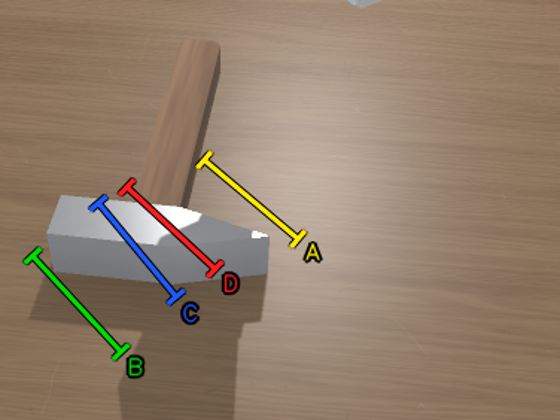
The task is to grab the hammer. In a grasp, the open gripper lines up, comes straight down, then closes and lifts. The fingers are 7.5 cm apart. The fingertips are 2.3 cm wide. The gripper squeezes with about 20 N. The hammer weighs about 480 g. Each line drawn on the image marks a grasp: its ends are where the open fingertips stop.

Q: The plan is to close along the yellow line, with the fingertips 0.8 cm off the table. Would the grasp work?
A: No.
